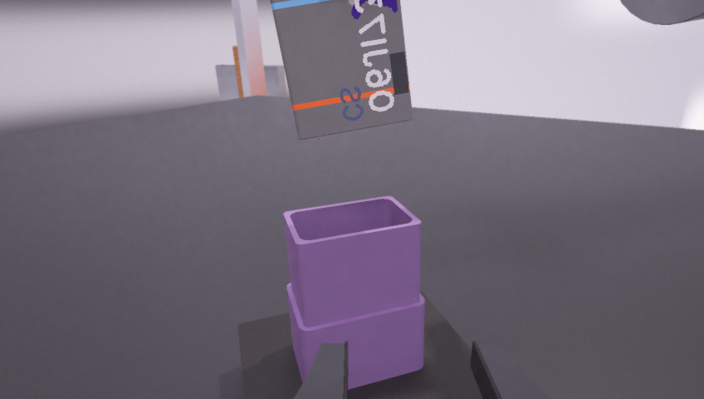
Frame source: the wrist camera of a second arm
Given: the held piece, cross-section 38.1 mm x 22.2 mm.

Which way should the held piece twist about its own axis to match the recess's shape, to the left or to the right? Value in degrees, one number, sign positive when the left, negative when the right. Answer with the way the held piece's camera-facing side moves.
-11.4
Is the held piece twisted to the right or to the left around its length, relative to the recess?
left
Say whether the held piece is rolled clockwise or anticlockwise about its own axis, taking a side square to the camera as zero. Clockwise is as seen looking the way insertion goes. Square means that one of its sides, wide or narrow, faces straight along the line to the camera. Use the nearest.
anticlockwise
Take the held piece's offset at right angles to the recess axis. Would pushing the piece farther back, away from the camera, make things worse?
No
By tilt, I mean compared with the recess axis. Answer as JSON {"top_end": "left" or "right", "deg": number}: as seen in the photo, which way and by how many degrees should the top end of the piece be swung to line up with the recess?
{"top_end": "right", "deg": 6.7}
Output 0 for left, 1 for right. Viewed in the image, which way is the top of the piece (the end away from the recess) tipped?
0
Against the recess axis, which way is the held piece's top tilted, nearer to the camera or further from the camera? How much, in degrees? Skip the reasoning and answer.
0.6 degrees further
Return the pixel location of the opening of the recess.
[349, 217]
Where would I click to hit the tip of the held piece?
[353, 124]
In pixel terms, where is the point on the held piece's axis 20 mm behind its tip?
[343, 64]
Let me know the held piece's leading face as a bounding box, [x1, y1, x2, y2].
[298, 110, 414, 140]
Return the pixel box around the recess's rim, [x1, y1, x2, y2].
[288, 197, 415, 241]
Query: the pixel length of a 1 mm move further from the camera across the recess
1.0
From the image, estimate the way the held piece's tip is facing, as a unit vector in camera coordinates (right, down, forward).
[0.16, 0.93, 0.34]
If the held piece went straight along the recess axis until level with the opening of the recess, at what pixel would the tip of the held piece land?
[357, 221]
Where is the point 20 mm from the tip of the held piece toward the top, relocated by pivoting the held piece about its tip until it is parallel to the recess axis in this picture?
[350, 64]
